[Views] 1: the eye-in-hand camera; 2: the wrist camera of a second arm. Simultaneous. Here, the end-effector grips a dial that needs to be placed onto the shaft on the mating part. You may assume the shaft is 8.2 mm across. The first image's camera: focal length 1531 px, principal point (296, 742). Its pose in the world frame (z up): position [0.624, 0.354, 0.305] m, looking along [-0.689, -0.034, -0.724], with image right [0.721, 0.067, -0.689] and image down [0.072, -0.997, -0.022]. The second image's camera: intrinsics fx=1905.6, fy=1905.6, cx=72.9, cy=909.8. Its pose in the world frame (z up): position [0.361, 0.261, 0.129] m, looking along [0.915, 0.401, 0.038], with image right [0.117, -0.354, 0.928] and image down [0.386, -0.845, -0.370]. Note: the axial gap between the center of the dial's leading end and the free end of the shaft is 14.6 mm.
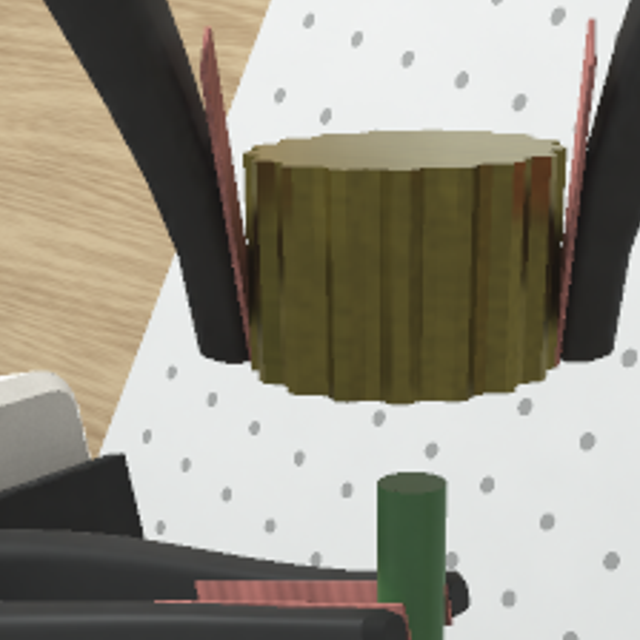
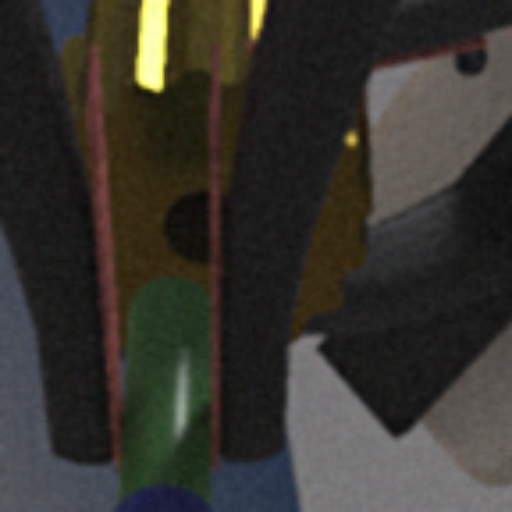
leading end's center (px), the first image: (402, 364)
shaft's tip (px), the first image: (412, 482)
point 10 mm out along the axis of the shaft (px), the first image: (413, 398)
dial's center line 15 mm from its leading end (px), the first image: (403, 224)
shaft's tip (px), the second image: (171, 313)
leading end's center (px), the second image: (204, 227)
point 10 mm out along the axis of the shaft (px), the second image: (174, 250)
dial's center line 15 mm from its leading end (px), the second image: (207, 143)
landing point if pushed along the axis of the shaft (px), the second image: (202, 318)
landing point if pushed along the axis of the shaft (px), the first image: (401, 489)
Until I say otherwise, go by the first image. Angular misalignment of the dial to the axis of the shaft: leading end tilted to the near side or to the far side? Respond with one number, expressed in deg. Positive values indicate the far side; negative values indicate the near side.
0
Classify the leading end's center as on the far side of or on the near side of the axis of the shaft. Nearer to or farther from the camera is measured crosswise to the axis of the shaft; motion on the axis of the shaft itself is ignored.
near side
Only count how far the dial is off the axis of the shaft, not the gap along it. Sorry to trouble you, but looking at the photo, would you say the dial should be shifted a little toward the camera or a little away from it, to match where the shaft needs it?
away
